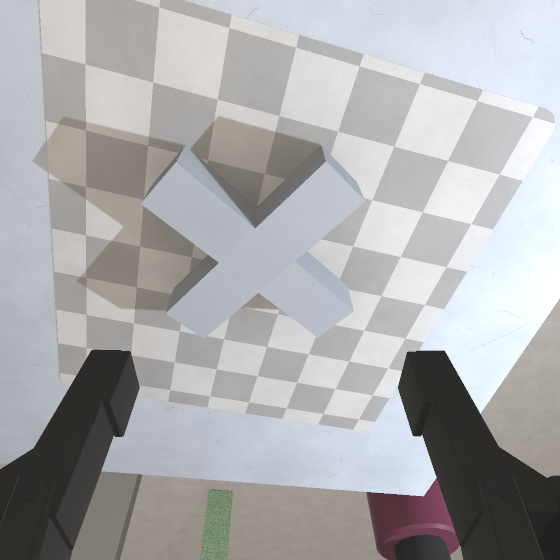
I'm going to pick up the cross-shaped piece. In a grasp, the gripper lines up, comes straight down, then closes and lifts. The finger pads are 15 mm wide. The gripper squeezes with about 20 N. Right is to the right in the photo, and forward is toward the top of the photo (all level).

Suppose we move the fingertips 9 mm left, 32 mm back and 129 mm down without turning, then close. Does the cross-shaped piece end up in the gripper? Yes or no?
Yes
